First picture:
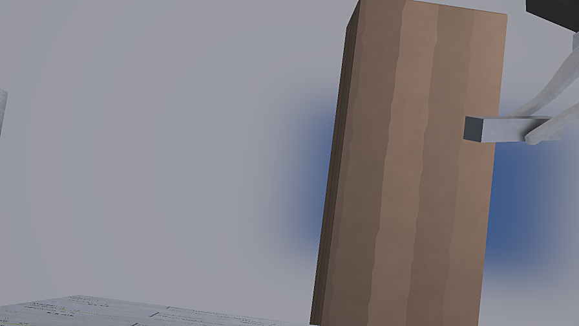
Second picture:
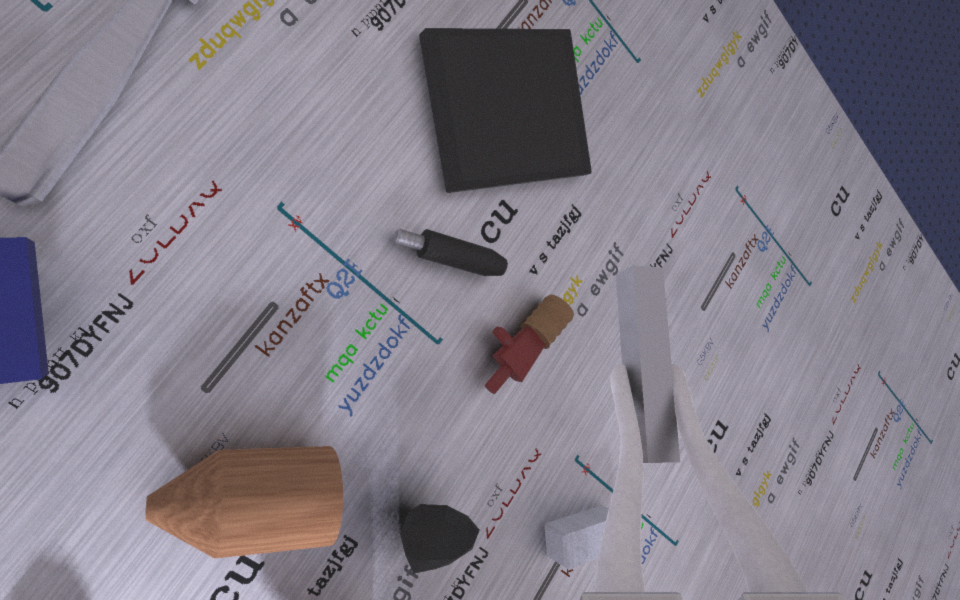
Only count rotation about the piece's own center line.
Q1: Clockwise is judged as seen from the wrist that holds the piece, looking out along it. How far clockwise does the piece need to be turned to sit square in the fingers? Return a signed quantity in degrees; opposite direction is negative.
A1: -17

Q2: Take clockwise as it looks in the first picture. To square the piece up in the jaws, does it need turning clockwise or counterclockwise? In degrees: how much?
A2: 17° clockwise

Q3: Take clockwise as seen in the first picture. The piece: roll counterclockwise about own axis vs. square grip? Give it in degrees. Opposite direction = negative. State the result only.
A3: 17

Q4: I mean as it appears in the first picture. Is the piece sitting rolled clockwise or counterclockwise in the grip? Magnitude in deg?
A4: 17° counterclockwise
